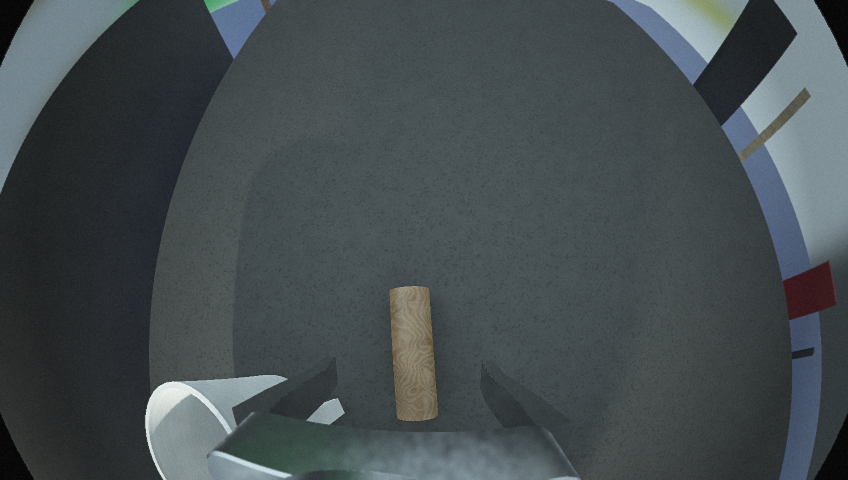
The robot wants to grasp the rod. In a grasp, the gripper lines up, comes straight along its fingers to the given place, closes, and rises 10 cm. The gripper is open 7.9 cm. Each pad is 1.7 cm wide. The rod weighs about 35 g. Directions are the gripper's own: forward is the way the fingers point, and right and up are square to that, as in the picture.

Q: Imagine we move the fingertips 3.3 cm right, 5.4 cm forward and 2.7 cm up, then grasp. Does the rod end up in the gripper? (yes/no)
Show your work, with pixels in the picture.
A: Open fingertips: [402, 306] and [513, 304]
Their height above the table: 2.0 cm
Way in: a finger hits the rod at [401, 321].
Answer: no

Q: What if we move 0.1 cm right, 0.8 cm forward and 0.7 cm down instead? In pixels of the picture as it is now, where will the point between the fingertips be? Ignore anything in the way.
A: [410, 380]

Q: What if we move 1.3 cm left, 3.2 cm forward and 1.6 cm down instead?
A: [391, 376]
